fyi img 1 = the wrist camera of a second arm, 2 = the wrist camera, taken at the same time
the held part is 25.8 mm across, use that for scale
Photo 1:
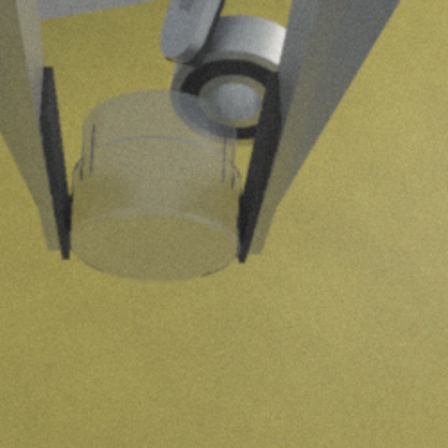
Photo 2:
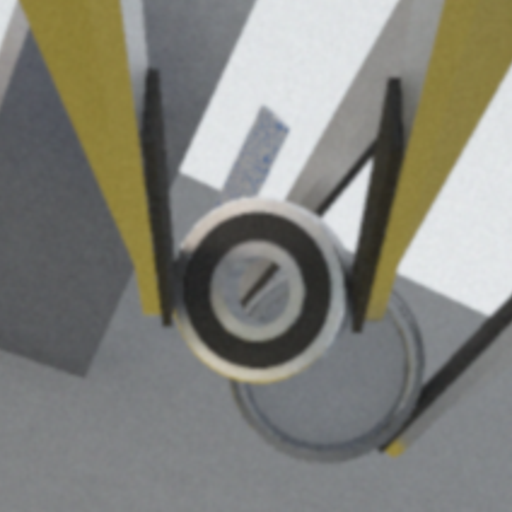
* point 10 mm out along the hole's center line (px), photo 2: [325, 375]

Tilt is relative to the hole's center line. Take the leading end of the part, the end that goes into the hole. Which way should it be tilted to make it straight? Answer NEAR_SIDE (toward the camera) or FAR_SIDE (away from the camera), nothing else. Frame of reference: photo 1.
FAR_SIDE

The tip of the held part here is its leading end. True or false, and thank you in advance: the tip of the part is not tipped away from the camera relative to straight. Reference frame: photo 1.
True
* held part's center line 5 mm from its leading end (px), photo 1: [239, 81]
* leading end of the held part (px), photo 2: [269, 291]
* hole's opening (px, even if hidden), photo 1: [159, 136]

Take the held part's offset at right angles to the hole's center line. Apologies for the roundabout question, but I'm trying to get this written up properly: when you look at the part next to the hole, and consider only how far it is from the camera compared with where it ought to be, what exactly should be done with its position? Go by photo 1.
Move it farther from the camera

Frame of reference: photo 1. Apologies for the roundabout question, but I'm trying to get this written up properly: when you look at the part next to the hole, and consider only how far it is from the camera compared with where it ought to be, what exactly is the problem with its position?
It's too close to the camera
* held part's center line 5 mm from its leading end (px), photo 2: [261, 291]
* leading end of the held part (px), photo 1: [235, 102]
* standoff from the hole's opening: 5.9 mm
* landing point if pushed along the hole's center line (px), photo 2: [271, 291]
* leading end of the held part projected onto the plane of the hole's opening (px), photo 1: [234, 130]
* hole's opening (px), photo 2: [325, 369]

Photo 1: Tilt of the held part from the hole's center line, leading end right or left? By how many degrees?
8 degrees left

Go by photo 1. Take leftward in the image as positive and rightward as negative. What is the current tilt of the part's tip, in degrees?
8°
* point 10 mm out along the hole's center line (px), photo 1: [161, 89]

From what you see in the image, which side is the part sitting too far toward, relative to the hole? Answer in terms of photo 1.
The right

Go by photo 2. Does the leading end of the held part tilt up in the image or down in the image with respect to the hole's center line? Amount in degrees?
0 degrees
